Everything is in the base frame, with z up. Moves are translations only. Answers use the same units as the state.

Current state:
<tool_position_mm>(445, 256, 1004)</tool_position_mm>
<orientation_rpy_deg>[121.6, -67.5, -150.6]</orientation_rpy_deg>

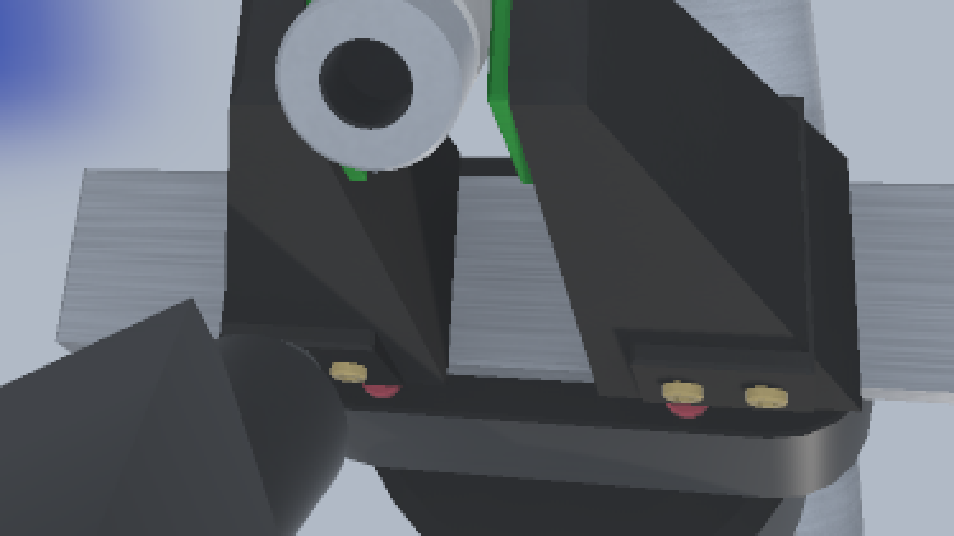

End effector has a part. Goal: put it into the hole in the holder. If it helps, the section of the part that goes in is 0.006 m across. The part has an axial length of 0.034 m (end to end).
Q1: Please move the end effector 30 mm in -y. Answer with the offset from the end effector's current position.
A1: (0, -30, 0)
